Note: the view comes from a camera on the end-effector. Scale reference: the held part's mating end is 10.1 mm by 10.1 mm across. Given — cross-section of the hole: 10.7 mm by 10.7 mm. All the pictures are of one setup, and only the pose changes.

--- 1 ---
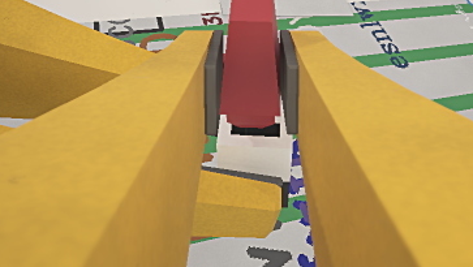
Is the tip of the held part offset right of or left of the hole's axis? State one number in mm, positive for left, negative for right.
1.1
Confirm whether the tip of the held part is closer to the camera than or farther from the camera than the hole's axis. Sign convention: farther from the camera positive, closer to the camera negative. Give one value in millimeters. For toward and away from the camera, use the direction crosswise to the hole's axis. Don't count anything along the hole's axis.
-0.9
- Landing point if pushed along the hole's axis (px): (251, 118)

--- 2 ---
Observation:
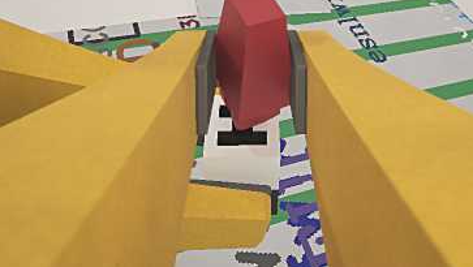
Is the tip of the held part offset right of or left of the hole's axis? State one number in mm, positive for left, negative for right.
-1.3
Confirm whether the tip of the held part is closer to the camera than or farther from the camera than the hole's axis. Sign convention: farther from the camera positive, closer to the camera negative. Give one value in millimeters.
1.5
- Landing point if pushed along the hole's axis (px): (248, 118)

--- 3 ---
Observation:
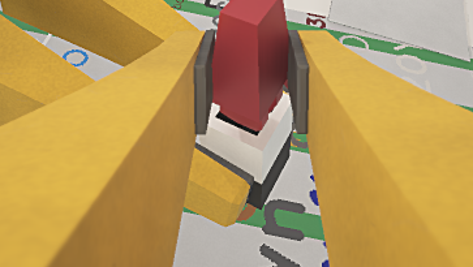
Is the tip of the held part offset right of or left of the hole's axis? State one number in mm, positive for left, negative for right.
-1.0
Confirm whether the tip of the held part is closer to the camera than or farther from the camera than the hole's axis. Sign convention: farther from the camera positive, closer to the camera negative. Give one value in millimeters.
-2.9
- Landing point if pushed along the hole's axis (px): (251, 119)

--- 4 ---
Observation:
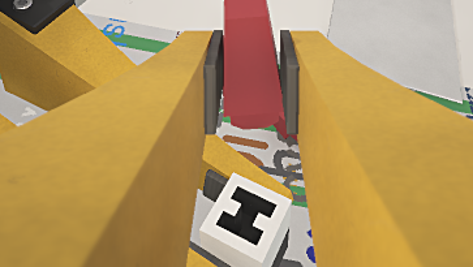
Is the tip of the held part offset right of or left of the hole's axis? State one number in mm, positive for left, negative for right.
-1.9
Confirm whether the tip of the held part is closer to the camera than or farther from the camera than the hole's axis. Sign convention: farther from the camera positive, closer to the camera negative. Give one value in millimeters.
8.8
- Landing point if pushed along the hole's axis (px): (254, 179)

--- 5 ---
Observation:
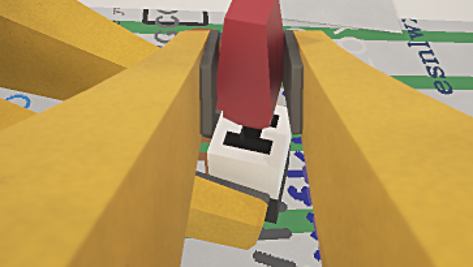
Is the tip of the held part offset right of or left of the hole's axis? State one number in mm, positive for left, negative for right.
0.0
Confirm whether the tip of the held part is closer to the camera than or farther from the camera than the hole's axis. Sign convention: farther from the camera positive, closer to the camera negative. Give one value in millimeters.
0.2
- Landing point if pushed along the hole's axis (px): (252, 128)
